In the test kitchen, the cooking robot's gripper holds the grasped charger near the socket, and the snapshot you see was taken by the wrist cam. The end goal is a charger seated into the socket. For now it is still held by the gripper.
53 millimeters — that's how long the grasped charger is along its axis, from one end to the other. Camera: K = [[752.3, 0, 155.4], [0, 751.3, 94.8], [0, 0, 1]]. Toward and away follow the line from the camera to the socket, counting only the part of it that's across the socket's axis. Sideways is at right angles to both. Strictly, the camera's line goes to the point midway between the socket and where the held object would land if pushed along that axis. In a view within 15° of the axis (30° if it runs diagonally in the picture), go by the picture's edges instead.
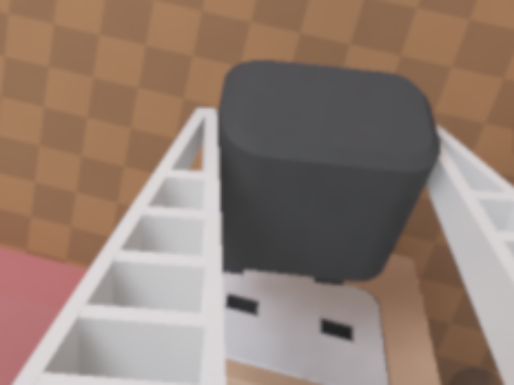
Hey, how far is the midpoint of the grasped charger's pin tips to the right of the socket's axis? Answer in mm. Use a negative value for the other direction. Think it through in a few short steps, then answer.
Tip at (278, 272), socket at (289, 316)
Gap along the axis ≈ 10.8 mm
Pushed straight in, it lands at (266, 308)
Its miss has a component of 24.4 px to the left
Scale that way ≈ 4.5 px/mm
Offset = 24.4 / 4.5 = 5.4 mm
=> -5.4

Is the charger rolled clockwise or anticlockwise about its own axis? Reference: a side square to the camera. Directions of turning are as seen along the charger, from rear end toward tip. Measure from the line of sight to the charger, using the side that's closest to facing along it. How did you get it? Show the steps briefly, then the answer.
Across its tip, its midline runs from (214, 265) to (341, 279)
Square to the camera, that would run from (217, 251) to (340, 294)
So it's rolled about 16° anticlockwise
=> Anticlockwise

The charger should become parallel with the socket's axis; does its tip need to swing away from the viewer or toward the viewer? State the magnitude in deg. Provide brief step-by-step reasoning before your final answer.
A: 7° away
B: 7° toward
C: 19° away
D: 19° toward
If it were straight, the charger would be seen about 54° from end-on
It's seen about 35° from end-on
Its rear end leans 54 - 35 = 19° toward the viewer, so its tip points away from the viewer
=> D

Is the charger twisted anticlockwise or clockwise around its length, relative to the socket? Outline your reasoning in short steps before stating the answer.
Across its tip, its midline runs from (214, 265) to (341, 279)
Matched to the socket, that would run from (215, 258) to (341, 286)
So it's rolled about 8° anticlockwise
=> Anticlockwise
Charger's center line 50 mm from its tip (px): (327, 116)
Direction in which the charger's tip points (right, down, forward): [-0.06, 0.72, 0.69]
